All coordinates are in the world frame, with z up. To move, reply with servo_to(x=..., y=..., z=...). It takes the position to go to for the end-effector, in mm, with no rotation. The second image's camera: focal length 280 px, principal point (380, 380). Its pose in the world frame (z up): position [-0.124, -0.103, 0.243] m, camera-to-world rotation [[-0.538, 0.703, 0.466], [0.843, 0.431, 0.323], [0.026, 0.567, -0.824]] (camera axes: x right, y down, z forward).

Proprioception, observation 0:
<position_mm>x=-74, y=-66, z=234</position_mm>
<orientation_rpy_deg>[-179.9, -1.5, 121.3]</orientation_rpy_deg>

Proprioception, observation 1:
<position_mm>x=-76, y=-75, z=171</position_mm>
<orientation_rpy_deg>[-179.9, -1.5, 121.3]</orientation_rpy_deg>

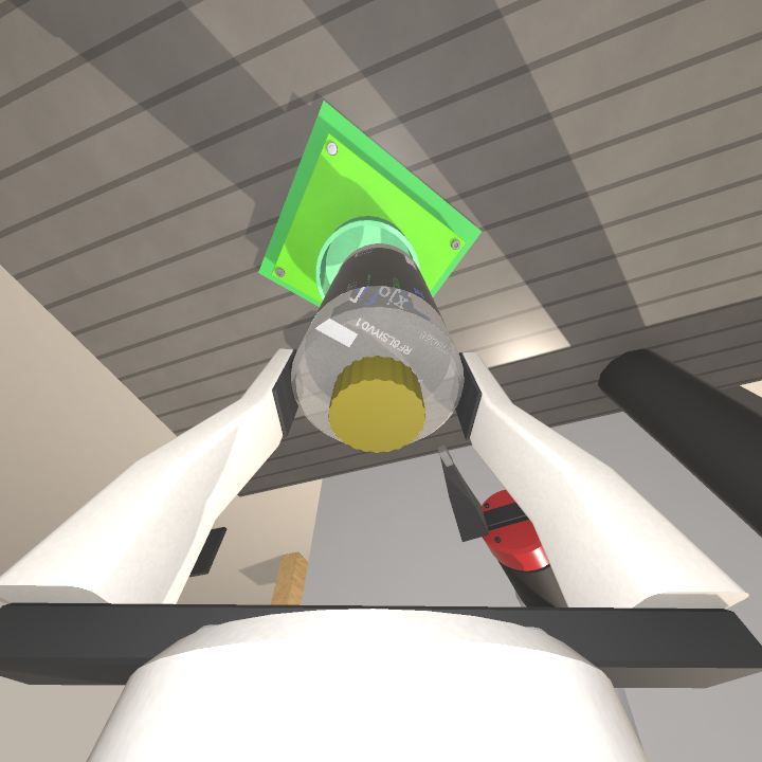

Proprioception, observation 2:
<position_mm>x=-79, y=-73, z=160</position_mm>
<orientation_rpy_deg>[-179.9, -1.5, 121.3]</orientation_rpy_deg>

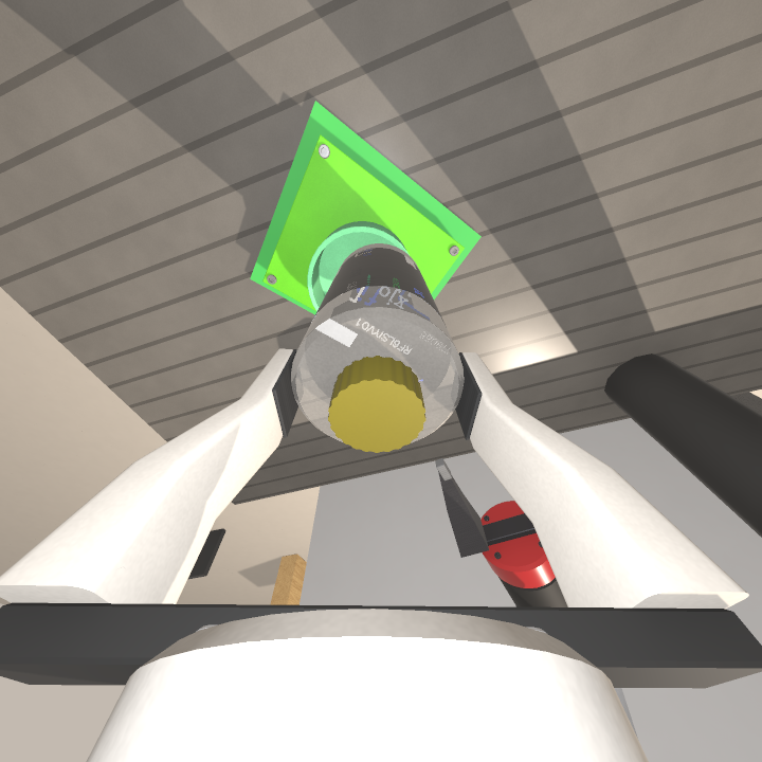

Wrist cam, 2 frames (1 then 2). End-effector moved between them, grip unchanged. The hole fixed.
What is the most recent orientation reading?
[-179.9, -1.5, 121.3]

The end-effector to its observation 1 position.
servo_to(x=-76, y=-75, z=171)

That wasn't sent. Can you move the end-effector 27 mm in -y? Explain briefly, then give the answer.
Now at x=-79, y=-73, z=160
Move by x=0, y=-27, z=0
x: -79 + 0 = -79
y: -73 - 27 = -100
z: 160 + 0 = 160
Answer: servo_to(x=-79, y=-100, z=160)
